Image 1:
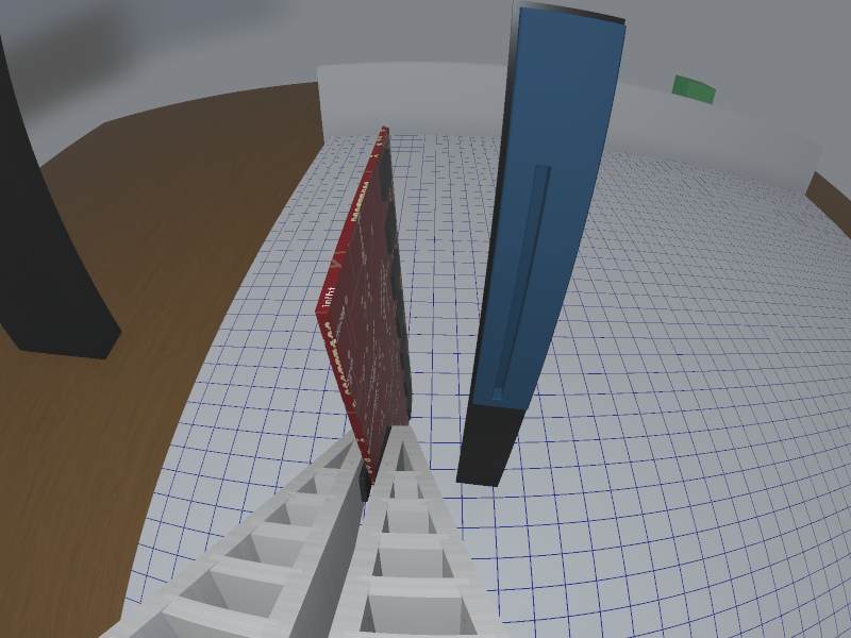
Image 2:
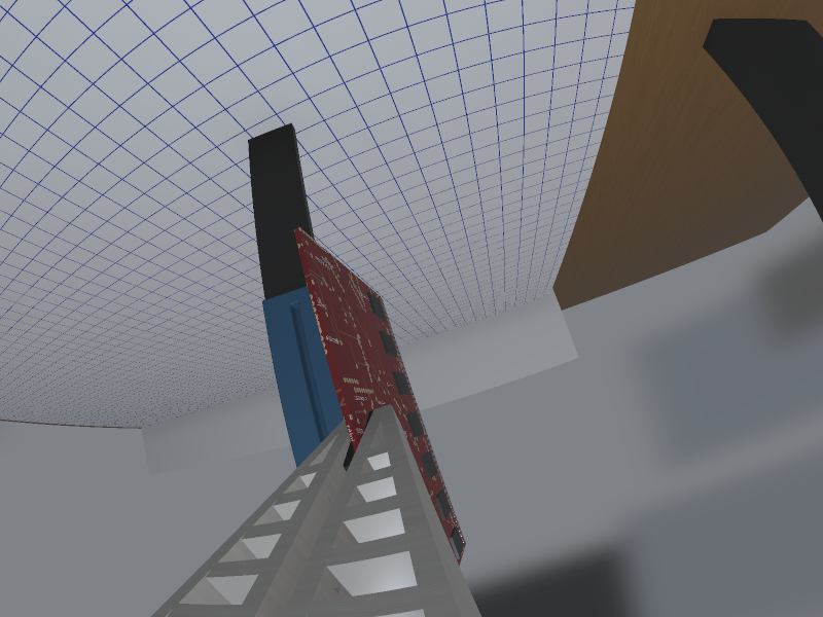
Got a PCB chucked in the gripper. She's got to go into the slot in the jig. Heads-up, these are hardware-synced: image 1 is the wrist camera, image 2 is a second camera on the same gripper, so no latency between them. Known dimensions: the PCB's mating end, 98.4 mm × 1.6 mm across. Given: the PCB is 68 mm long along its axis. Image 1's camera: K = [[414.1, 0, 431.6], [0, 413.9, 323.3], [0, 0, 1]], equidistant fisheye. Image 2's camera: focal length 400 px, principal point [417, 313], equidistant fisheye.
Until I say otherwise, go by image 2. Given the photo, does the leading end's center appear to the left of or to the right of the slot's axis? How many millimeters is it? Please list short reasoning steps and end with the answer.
Leading end at [420, 420], slot at [319, 422]
Gap along the axis ≈ 2.7 mm
Pushed straight in, it lands at [421, 421]
Its miss has a component of 101.8 px to the right
Scale that way ≈ 2.61 px/mm
Offset = 101.8 / 2.61 = 39.0 mm
Final answer: 39.0 mm right
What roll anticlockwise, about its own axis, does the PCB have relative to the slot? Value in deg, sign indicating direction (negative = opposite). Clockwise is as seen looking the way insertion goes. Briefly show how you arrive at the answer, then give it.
Across its leading end, its midline runs from [382, 304] to [461, 538]
Matched to the slot, that would run from [386, 302] to [456, 539]
So it's rolled about 2° anticlockwise
Final answer: +2
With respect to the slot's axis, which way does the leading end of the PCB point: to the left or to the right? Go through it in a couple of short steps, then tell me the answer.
Leading end at [420, 420]
50 mm back along its center line: [378, 430]
If it were straight, that would be at [405, 420]
The difference has a component of 26.3 px to the left
At about 4.12 px/mm, that's 26.3 / 4.12 = 6.4 mm
Its tail end leans asin(6.4 / 50) = 7° that way, so its leading end points to the right
Final answer: Right
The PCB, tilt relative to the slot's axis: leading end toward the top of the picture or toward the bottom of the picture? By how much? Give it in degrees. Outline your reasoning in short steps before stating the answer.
Leading end at [420, 420]
50 mm back along its center line: [378, 430]
If it were straight, that would be at [405, 420]
The difference has a component of 10.2 px toward the bottom of the picture
At about 4.11 px/mm, that's 10.2 / 4.11 = 2.5 mm
Its tail end leans asin(2.5 / 50) = 3° that way, so its leading end points toward the top of the picture
Final answer: 3° up
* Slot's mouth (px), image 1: [516, 310]
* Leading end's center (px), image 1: [399, 280]
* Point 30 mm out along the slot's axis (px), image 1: [515, 384]
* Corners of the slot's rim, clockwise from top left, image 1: [536, 167], [551, 169], [501, 399], [492, 398]
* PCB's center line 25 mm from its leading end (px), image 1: [392, 339]
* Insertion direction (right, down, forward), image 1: [0.15, -0.70, 0.70]
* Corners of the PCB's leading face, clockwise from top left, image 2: [380, 305], [383, 303], [463, 537], [459, 538]
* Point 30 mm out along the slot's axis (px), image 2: [289, 421]
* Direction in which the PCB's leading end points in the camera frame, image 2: [0.21, 0.21, 0.95]
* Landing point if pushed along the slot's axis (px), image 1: [401, 275]
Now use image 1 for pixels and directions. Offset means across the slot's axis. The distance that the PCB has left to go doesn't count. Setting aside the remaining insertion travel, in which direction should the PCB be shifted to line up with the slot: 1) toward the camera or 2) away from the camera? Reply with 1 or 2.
2
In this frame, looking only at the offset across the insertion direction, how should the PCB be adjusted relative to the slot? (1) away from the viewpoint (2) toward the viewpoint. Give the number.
1
